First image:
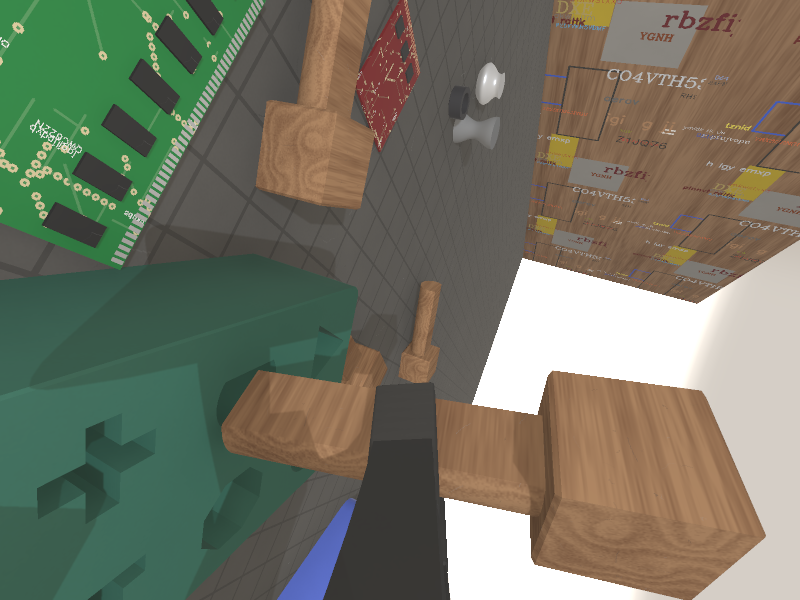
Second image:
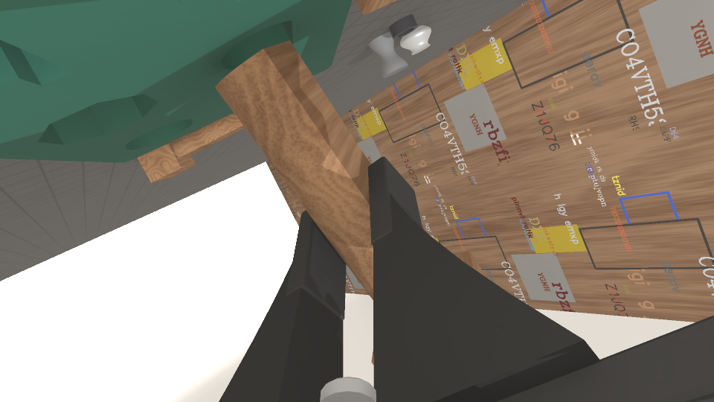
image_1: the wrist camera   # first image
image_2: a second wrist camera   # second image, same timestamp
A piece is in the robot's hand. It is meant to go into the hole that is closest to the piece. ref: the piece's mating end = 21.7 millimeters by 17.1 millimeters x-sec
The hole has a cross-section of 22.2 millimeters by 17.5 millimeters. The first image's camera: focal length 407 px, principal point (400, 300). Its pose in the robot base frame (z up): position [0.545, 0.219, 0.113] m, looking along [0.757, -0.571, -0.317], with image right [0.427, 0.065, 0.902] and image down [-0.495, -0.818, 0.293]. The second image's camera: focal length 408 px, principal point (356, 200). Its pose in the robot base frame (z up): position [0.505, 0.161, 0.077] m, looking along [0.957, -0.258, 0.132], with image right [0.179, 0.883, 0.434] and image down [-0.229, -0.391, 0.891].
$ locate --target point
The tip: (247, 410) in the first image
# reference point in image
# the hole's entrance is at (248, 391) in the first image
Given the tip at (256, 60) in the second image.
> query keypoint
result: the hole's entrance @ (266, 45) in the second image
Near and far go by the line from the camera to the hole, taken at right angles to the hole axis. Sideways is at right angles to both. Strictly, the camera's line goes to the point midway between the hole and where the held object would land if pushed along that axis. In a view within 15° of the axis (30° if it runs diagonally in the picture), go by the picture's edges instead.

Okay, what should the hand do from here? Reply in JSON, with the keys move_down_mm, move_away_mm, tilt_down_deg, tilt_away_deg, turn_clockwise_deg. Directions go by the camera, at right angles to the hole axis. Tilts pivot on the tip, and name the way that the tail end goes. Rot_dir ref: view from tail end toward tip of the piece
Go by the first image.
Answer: {"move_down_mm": -4.5, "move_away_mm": -0.2, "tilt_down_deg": 13, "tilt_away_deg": -1, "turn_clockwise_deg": 25}
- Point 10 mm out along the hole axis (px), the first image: (278, 405)
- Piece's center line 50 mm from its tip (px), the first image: (434, 444)
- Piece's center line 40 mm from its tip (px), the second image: (354, 202)
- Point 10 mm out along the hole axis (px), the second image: (287, 86)
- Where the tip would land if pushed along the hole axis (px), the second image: (251, 49)
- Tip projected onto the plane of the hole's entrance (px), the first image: (240, 406)
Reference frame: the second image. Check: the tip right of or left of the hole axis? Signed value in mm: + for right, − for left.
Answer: -3.5
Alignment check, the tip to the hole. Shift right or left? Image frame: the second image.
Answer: Right
